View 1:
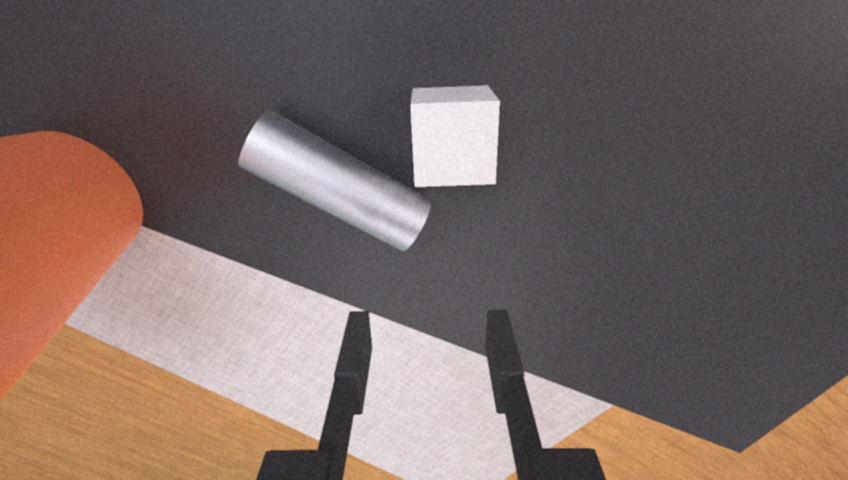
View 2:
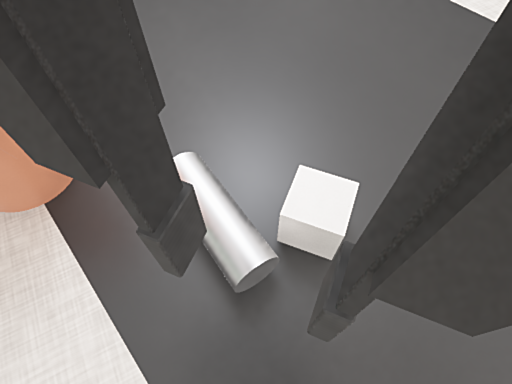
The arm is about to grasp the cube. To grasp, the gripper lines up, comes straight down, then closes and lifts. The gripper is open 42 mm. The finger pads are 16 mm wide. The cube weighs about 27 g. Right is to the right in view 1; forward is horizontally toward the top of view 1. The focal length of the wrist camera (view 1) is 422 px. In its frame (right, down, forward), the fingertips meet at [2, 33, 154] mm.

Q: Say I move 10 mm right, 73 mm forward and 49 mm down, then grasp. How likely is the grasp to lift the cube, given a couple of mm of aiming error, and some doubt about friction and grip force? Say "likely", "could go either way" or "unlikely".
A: likely
